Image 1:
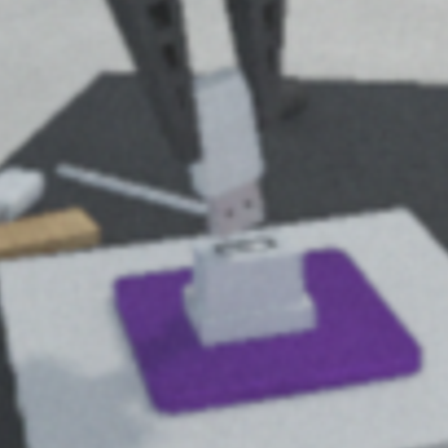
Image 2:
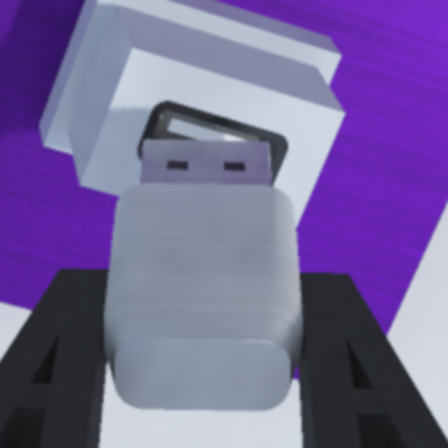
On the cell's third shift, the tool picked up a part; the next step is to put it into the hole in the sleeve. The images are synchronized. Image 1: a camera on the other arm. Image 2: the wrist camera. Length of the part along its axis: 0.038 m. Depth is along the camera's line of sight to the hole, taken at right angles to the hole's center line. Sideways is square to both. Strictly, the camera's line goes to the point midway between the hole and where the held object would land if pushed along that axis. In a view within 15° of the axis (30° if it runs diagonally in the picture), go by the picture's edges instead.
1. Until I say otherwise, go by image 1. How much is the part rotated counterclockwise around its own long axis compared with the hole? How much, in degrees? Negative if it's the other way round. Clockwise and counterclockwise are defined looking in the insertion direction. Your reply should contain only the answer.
20.4

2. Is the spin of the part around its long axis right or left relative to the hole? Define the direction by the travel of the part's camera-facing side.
Right

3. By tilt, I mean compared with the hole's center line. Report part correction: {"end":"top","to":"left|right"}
{"end":"top","to":"right"}

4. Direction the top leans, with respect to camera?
Toward the camera.

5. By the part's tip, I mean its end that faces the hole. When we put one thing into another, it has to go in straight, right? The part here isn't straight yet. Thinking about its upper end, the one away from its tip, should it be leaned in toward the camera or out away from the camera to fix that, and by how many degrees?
Out away from the camera, 7.4 degrees.

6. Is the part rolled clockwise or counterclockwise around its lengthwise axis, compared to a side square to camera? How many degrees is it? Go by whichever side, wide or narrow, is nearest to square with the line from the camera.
Can't tell exactly from this view: somewhere between 7.0 deg counterclockwise and 46.0 deg counterclockwise. I'd look again from closer, or from another side.

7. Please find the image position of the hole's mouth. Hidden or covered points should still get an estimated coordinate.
(245, 246)

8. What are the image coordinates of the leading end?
(237, 227)

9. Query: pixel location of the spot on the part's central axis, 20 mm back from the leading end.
(223, 150)

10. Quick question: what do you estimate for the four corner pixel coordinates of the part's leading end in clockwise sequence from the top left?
(210, 234), (252, 213), (263, 220), (221, 241)

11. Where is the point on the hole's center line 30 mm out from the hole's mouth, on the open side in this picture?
(240, 122)

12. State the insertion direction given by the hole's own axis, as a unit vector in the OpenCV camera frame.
[0.02, 0.96, 0.28]

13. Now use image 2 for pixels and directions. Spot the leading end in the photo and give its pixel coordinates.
(206, 160)

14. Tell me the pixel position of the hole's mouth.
(213, 148)

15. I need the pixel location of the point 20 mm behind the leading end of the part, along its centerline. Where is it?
(204, 263)

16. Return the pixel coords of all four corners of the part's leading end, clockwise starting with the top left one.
(143, 138), (269, 140), (268, 182), (143, 180)

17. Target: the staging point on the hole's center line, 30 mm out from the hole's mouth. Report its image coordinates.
(271, 289)

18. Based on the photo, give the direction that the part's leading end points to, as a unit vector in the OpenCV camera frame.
[0.01, -0.43, 0.90]

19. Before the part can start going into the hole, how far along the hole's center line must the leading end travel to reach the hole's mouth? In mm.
4.9 mm

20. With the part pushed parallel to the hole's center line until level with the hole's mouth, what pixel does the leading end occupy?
(198, 140)

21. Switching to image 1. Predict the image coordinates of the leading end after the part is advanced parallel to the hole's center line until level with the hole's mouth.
(237, 246)
